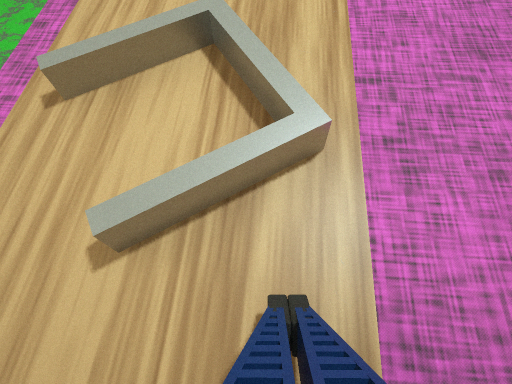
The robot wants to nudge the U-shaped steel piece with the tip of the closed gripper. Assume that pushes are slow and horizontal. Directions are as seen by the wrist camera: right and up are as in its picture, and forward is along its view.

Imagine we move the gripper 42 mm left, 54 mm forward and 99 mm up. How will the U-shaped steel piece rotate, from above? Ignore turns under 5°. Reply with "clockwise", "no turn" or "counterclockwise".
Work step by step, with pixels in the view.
The push goes from [287, 309] to [214, 126].
In the view, it goes mostly up.
The center of mass is at [201, 91].
The push's line passes through the center of mass.
Pushing up, through the center of mass, slides it with almost no turn.
Answer: no turn
